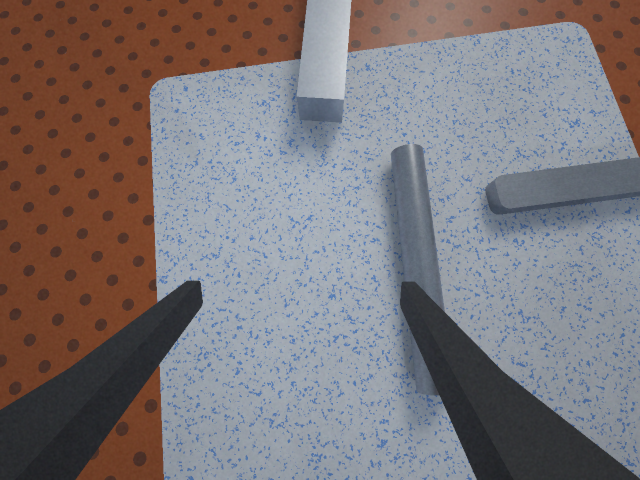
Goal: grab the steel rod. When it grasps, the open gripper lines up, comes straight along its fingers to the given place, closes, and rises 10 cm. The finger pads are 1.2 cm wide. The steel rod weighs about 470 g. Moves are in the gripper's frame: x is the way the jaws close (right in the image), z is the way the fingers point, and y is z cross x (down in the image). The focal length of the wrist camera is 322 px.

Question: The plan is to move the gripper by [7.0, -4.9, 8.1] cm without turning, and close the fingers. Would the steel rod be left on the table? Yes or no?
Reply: Yes

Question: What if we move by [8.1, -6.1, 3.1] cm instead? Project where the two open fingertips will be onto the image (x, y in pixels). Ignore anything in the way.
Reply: [392, 137] and [578, 137]

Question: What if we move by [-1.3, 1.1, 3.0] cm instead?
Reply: [200, 285] and [360, 286]
